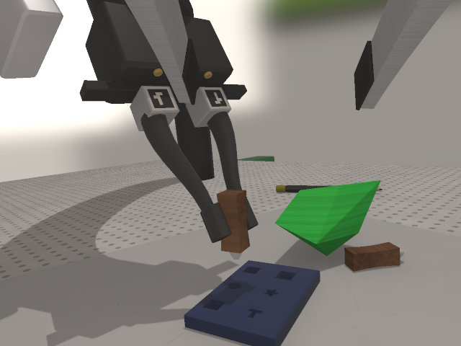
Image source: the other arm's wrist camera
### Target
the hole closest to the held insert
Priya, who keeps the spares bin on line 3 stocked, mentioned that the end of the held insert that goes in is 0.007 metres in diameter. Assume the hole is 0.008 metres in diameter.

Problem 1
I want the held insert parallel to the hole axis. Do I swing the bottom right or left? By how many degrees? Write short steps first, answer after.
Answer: Bottom at (236, 258)
30 mm back along its center line: (232, 203)
If it were straight, that would be at (232, 203)
The difference has a component of 0.0 px right
At about 1.9 px/mm, that's 0.0 / 1.9 = 0.0 mm
Its tail end leans asin(0.0 / 30) = 0° that way
Answer: 0°
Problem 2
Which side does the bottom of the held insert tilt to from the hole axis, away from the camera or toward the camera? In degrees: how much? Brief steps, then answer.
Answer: If it were straight, the held insert would be seen about 68° from end-on
It's seen about 68° from end-on
Its tail end leans 68 - 68 = 0°
Answer: 0°
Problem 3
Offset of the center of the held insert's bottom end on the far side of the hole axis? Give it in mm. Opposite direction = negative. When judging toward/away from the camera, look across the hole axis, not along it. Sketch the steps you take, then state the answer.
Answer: Bottom at (236, 258), hole at (234, 285)
Gap along the axis ≈ 16.4 mm
Pushed straight in, it lands at (238, 287)
Its miss has a component of 1.8 px toward the camera
Scale that way ≈ 0.85 px/mm
Offset = 1.8 / 0.85 = 2.1 mm
Answer: -2.1
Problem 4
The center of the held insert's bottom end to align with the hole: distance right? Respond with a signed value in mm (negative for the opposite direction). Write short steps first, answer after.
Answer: Bottom at (236, 258), hole at (234, 285)
Gap along the axis ≈ 16.4 mm
Pushed straight in, it lands at (238, 287)
Its miss has a component of 3.6 px right
Scale that way ≈ 1.83 px/mm
Offset = 3.6 / 1.83 = 2.0 mm
Answer: -2.0
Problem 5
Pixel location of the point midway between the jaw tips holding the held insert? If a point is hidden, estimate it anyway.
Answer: (236, 233)
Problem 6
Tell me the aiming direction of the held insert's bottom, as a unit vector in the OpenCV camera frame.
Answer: [0.07, 0.99, 0.14]
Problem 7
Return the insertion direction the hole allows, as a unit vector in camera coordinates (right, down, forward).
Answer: [0.07, 0.99, 0.14]
